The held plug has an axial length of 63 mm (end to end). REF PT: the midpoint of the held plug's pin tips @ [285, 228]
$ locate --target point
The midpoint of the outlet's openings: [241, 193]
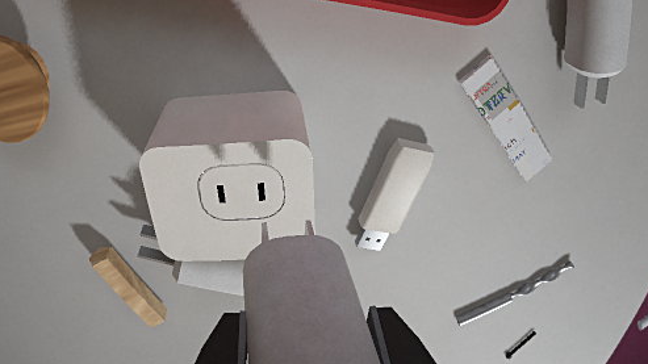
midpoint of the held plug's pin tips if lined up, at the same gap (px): [239, 220]
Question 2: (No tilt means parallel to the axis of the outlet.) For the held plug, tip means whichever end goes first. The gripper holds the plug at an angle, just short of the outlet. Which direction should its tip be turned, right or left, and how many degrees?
Right, 4.0 degrees
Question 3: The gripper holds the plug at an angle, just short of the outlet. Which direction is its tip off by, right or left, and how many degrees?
Left, 4.0 degrees
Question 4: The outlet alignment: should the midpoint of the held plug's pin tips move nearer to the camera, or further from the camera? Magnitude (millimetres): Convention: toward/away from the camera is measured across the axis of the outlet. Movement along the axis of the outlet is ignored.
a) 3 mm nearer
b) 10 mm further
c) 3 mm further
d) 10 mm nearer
a
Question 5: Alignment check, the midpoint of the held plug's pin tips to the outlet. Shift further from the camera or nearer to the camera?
nearer
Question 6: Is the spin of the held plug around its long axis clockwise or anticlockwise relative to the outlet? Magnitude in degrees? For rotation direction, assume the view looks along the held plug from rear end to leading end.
4.8° clockwise
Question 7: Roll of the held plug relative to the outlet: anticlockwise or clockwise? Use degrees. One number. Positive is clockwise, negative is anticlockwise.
4.8
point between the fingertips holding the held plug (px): [307, 324]
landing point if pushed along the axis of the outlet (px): [283, 200]
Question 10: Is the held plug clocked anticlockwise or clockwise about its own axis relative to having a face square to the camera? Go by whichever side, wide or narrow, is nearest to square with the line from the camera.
clockwise
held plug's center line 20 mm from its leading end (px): [294, 275]
